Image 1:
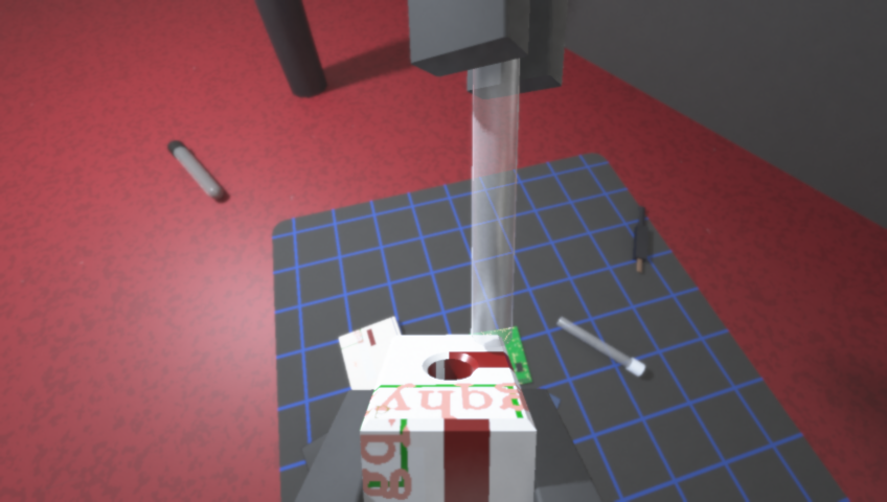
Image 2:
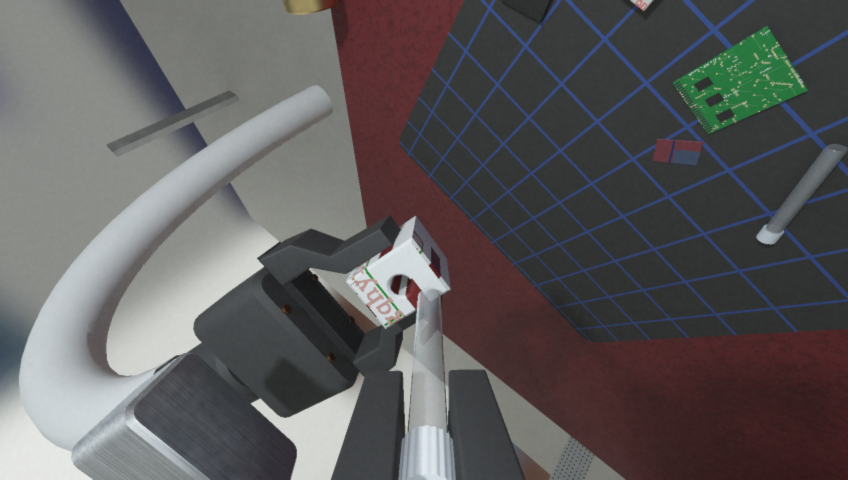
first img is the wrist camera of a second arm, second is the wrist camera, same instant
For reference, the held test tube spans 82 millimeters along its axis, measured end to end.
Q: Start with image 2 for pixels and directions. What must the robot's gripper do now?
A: Shift the held test tube 12.7 mm to the left and 2.3 mm nearer to the camera. Then guide it straight in.
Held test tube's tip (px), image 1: x=491, y=338
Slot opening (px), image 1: x=450, y=365
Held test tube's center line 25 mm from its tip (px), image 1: x=493, y=236
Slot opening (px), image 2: x=400, y=286
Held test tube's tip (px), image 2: x=429, y=296
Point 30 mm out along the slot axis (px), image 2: x=393, y=324
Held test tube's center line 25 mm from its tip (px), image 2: x=428, y=329
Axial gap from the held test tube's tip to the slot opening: 2.3 mm
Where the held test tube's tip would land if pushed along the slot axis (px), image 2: x=429, y=294
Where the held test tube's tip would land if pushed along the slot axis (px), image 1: x=491, y=347
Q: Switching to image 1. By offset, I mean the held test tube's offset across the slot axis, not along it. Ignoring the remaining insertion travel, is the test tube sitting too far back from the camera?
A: Yes.
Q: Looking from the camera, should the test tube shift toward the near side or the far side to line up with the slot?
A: Near side
